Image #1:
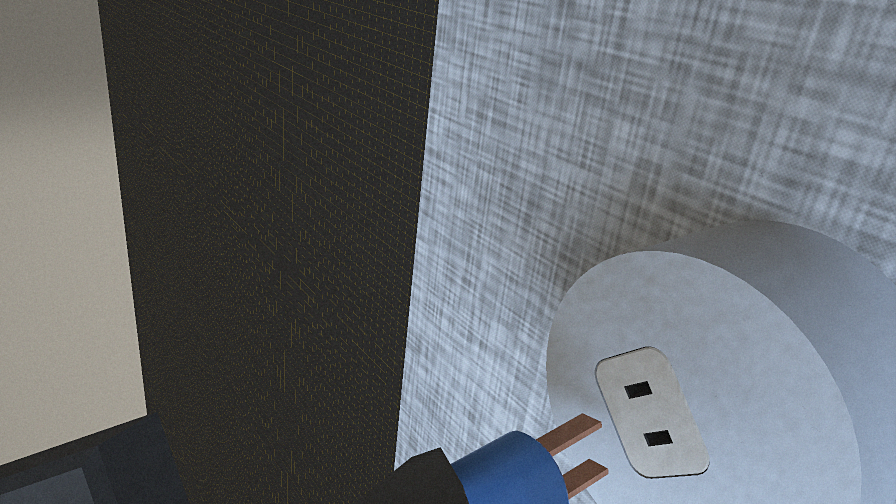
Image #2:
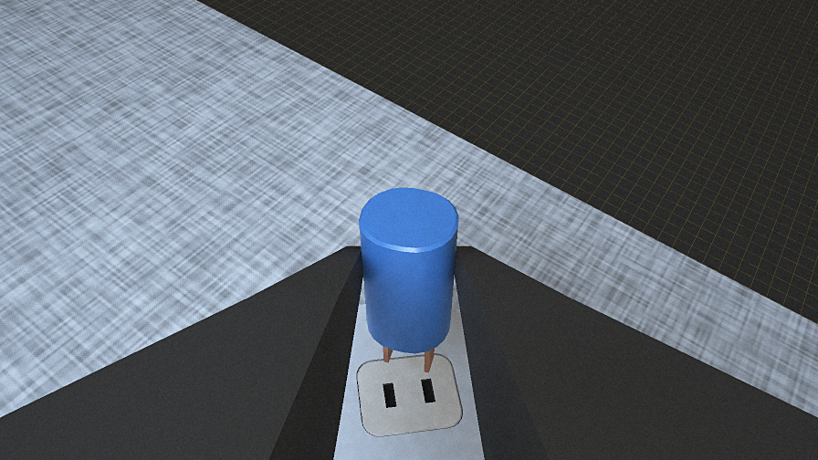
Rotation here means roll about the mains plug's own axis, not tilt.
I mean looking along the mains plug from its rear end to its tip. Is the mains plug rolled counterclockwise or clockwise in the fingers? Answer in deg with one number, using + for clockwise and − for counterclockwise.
15.9

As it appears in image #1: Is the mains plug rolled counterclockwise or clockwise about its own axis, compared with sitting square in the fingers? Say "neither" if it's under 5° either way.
clockwise

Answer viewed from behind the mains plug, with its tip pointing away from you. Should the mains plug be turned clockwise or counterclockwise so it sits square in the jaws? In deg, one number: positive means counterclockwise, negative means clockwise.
15.9
